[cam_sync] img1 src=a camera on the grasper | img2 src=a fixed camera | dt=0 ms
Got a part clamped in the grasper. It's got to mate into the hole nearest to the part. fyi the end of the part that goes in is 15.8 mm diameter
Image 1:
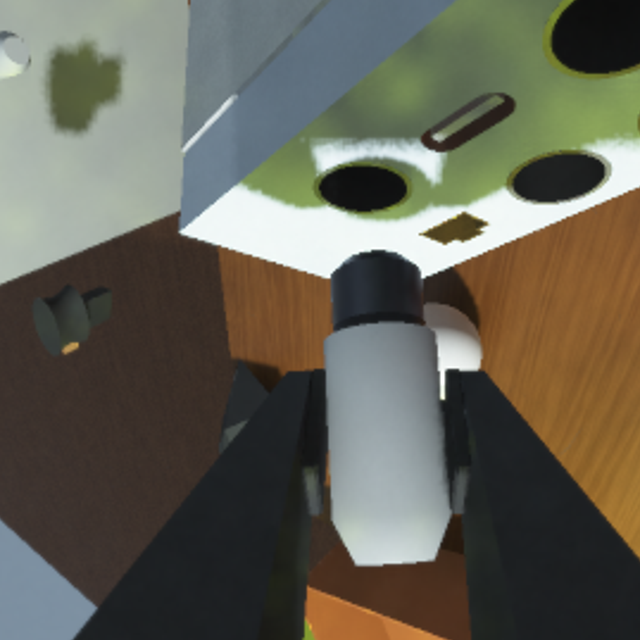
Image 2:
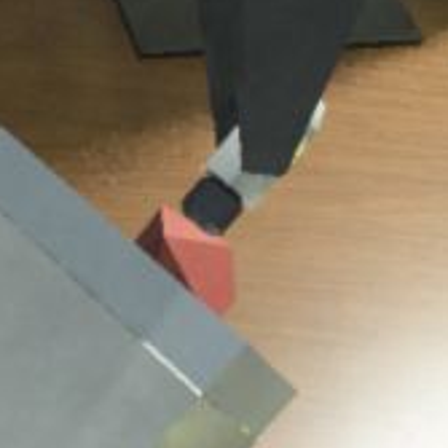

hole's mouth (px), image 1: [363, 189]
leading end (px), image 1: [374, 263]
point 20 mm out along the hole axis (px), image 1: [363, 291]
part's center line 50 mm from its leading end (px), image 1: [395, 559]
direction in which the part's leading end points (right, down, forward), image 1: [-0.07, -0.98, 0.20]
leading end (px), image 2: [196, 224]
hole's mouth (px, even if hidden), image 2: [170, 276]
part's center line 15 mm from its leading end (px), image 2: [229, 185]
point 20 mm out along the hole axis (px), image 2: [216, 226]
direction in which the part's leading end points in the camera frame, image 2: [-0.65, 0.76, -0.03]
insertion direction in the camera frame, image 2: [-0.67, 0.74, 0.03]
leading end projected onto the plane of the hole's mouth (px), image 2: [158, 265]
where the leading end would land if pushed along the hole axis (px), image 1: [374, 176]
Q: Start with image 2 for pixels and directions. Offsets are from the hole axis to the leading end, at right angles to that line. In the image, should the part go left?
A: No
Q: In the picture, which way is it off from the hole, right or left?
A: left
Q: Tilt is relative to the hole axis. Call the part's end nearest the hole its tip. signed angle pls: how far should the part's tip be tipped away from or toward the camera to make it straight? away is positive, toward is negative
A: +3°
